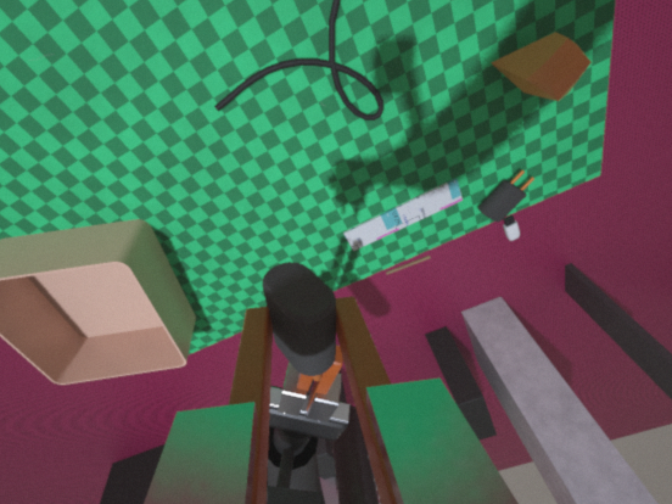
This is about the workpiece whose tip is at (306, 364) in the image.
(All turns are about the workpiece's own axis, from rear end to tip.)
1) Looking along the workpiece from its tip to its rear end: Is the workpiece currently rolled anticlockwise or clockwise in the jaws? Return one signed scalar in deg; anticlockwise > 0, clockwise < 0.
-30
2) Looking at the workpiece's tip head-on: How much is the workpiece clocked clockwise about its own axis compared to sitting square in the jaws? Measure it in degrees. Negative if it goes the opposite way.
+30
